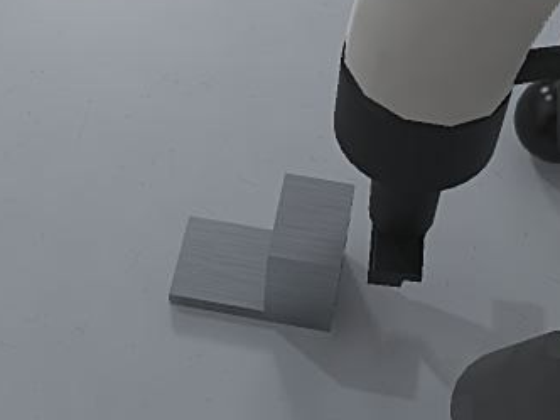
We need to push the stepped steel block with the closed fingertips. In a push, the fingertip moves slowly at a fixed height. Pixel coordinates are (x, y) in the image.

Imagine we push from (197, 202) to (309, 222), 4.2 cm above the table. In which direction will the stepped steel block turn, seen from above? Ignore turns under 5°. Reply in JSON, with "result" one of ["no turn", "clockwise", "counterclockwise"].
{"result": "clockwise"}
